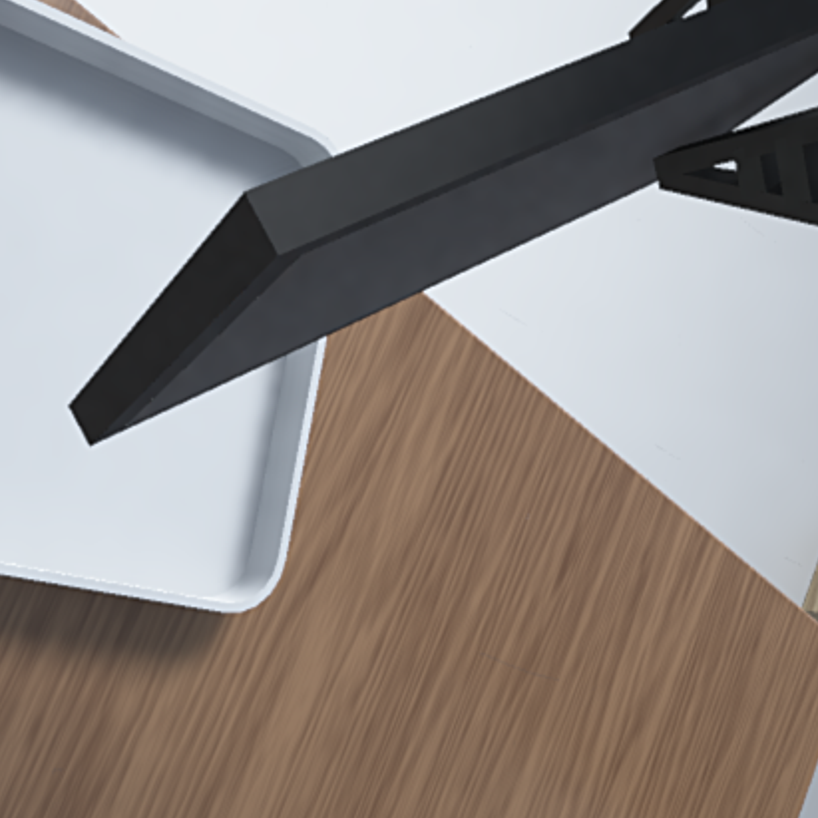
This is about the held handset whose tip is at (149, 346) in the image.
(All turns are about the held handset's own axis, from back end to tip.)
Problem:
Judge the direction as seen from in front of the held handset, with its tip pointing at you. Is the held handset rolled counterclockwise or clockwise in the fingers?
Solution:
counterclockwise

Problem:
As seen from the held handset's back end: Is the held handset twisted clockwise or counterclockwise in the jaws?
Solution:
clockwise
